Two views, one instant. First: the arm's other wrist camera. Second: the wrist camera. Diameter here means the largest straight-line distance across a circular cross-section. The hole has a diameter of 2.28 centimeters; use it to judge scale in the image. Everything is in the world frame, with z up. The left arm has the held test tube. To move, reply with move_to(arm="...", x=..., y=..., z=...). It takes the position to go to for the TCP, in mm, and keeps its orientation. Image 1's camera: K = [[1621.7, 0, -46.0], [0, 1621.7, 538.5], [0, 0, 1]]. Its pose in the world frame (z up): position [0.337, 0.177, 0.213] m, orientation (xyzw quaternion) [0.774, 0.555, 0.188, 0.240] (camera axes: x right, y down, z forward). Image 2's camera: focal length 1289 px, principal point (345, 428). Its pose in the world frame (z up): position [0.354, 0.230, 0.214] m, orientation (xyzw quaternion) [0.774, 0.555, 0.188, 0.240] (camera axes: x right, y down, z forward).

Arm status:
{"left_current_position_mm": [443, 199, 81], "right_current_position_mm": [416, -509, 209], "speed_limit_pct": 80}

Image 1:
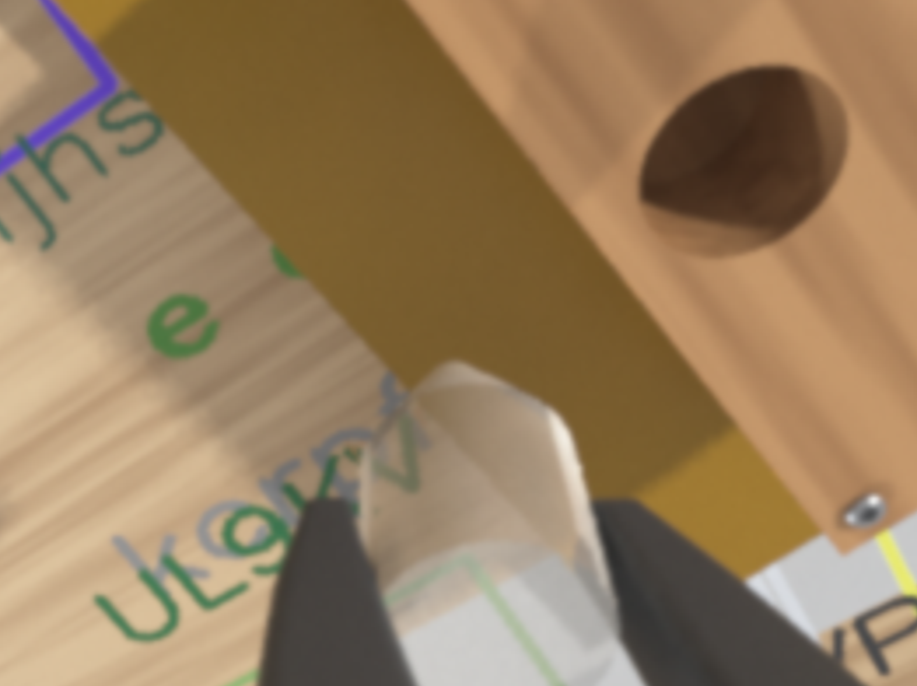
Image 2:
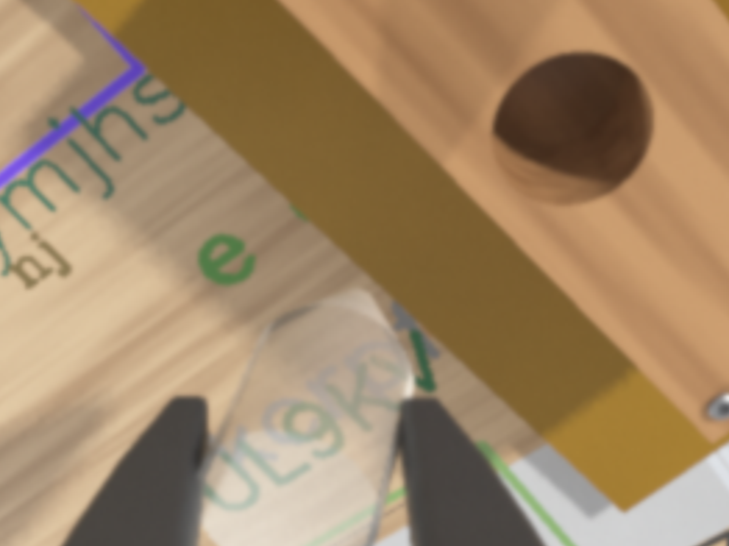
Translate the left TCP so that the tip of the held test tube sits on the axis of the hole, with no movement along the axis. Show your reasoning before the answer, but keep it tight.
Now at [443, 199, 81]
Move by [-13, 36, 0]
x: 443 - 13 = 430
y: 199 + 36 = 235
z: 81 + 0 = 81
Answer: move_to(arm="left", x=430, y=235, z=81)

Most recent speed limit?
80%
